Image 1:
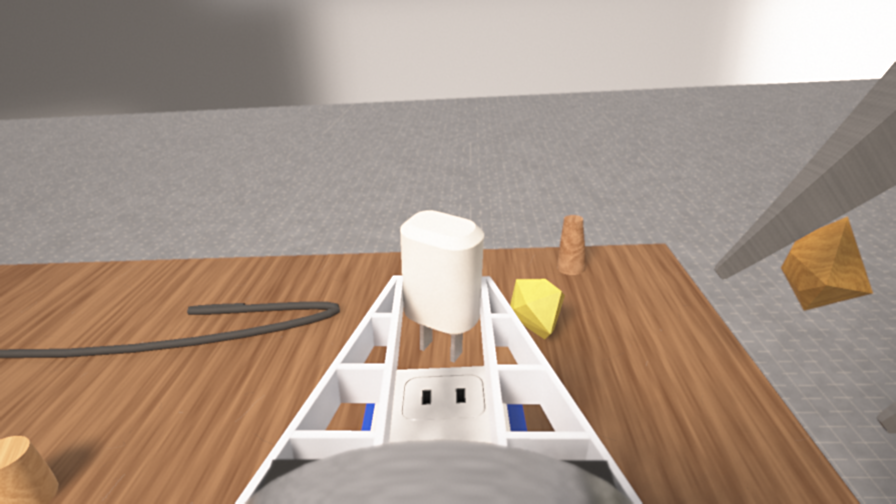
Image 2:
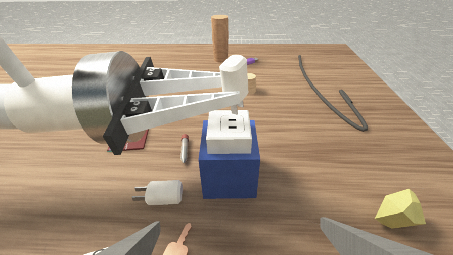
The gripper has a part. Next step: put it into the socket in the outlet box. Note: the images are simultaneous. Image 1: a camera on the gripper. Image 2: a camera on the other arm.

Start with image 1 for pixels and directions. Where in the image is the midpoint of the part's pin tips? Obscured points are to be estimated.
x=441, y=351
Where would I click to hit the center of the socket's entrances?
x=443, y=396
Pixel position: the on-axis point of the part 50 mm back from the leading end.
x=442, y=232
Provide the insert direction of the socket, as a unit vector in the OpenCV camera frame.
[0.05, 0.90, 0.43]
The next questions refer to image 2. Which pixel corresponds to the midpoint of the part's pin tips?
x=237, y=110
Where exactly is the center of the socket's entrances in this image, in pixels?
x=232, y=123
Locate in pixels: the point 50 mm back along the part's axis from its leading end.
x=233, y=63
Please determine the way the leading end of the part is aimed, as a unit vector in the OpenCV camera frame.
[0.10, 0.74, 0.66]
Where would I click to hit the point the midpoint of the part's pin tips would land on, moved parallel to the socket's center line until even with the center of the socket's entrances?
x=237, y=123
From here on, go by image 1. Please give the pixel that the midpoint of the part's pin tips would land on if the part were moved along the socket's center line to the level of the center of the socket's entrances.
x=443, y=386
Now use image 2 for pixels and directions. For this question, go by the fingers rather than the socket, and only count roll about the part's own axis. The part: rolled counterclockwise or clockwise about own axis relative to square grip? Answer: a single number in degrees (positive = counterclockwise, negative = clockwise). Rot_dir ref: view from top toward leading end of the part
-29
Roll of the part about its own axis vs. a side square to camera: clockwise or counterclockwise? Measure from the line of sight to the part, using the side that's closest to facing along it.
clockwise
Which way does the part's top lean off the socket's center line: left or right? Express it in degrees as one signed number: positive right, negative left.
-5
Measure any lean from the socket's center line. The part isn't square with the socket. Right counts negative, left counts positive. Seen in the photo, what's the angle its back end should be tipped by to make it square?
-5°
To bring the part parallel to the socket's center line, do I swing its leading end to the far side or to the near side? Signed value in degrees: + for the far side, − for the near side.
-4
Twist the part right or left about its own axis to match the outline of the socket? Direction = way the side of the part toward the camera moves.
right
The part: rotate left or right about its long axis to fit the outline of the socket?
right
